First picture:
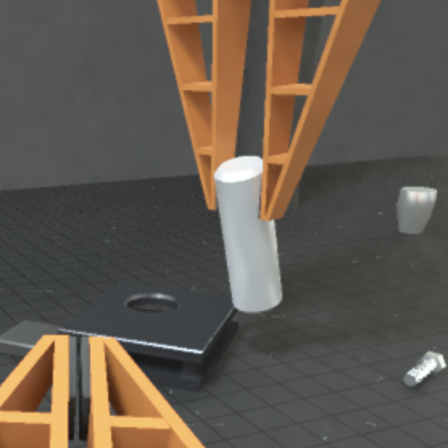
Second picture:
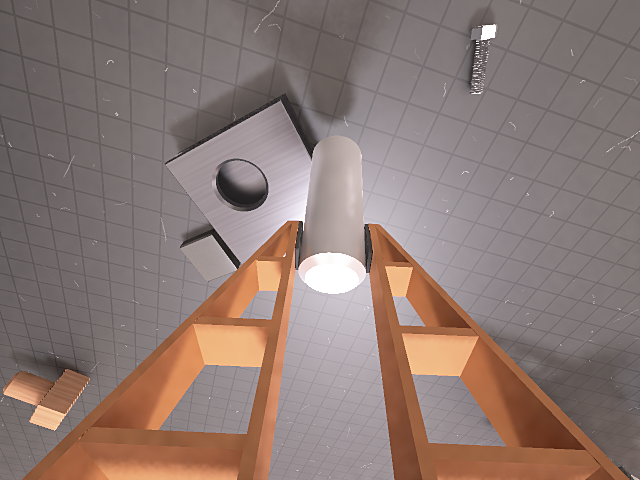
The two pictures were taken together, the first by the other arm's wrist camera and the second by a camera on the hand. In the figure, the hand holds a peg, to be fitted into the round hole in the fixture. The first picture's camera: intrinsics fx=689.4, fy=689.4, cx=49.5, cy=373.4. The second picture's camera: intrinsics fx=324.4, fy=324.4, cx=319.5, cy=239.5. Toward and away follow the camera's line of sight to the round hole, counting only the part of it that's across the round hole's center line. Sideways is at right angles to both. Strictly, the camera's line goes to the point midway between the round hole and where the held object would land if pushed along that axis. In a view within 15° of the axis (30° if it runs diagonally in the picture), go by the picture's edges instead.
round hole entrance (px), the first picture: (152, 302)
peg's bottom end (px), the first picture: (257, 303)
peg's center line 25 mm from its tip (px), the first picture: (250, 246)
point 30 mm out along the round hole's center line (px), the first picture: (156, 232)
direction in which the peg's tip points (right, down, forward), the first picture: [0.27, 0.79, 0.54]
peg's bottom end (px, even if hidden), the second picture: (336, 154)
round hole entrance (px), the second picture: (240, 186)
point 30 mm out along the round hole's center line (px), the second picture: (220, 219)
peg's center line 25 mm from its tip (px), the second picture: (335, 198)
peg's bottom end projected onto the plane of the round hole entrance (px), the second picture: (336, 148)
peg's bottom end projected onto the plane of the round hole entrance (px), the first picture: (256, 319)
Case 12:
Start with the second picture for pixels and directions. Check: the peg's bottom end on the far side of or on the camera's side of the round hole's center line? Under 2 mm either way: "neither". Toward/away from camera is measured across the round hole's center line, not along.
camera's side
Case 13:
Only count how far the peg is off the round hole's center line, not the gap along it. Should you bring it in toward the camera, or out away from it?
Out away from it
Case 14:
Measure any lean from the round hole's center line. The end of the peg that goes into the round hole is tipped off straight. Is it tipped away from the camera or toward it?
toward
